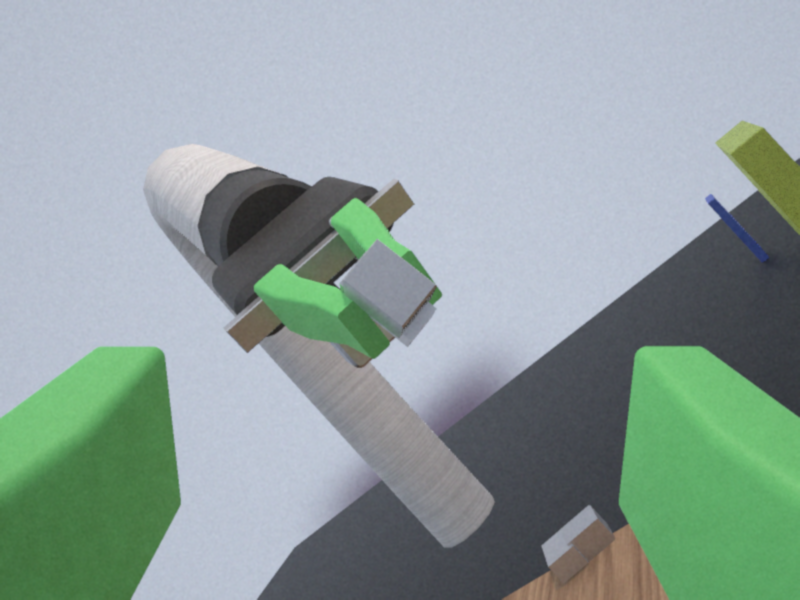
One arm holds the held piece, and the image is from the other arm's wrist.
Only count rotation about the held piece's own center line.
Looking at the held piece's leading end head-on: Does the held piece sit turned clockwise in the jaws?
No

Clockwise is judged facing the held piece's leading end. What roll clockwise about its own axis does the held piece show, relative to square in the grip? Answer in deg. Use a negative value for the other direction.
-8
